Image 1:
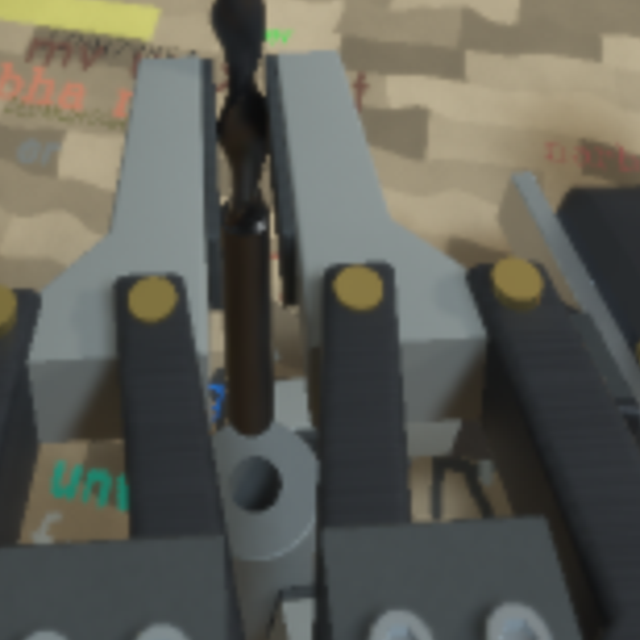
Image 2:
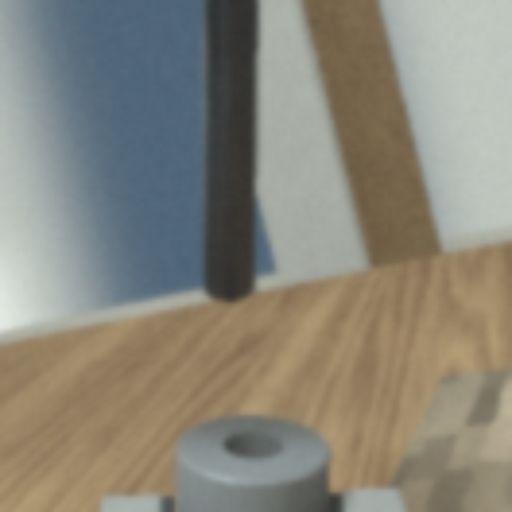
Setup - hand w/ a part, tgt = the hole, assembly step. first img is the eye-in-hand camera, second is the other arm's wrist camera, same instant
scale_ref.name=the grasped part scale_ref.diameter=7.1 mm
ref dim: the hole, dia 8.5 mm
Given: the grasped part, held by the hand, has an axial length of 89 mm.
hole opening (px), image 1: [255, 483]
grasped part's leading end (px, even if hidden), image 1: [250, 415]
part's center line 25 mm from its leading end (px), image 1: [246, 292]
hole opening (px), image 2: [253, 445]
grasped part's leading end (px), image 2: [228, 295]
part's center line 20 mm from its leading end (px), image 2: [230, 149]
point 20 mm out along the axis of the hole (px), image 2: [256, 305]
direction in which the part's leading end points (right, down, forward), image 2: [-0.01, 0.98, 0.18]
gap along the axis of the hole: 21.2 mm
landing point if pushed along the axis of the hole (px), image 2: [226, 443]
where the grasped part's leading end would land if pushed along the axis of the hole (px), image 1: [257, 509]
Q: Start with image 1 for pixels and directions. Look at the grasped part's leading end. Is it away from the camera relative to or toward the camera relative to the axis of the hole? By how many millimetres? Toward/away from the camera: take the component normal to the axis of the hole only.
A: 3.7 mm toward
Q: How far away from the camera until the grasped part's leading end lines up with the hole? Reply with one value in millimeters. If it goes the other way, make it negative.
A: 3.7
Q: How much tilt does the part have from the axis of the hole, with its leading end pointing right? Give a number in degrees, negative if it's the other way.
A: -1
